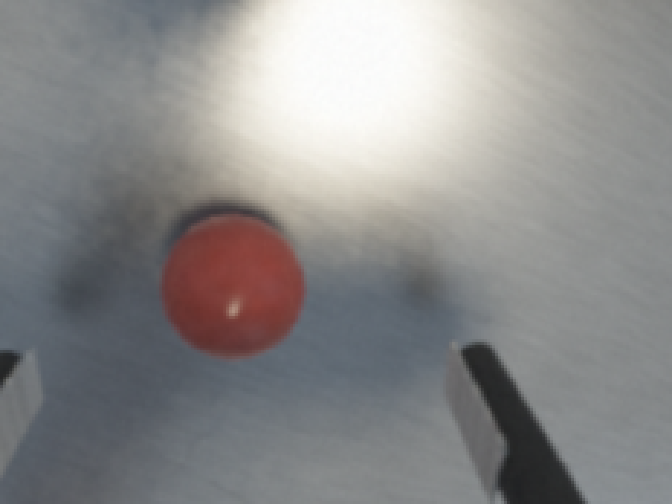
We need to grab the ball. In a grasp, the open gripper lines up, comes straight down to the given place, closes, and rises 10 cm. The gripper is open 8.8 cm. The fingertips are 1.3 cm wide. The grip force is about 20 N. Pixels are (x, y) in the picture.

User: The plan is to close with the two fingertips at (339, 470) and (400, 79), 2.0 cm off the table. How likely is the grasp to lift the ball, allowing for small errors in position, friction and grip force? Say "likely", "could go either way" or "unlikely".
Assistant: unlikely
